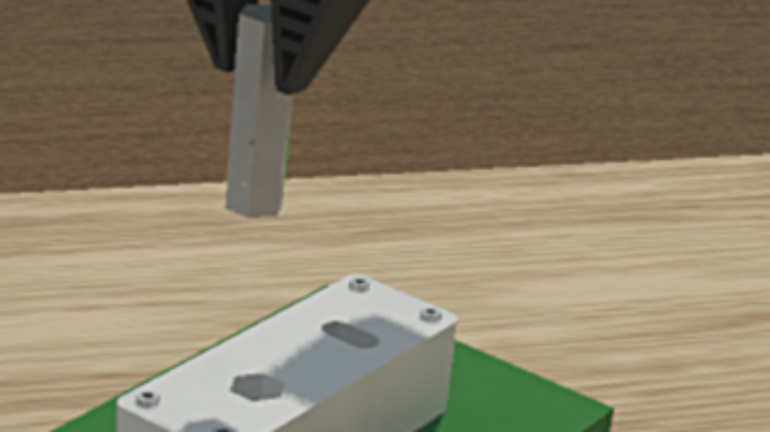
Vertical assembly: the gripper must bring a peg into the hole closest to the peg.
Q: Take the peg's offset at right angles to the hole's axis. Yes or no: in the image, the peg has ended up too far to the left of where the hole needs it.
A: Yes
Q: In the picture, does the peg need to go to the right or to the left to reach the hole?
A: It needs to go to the right.
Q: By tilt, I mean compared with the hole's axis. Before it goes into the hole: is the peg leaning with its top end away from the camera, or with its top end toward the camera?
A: away
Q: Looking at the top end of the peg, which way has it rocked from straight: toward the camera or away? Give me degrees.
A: Away from the camera, 3°
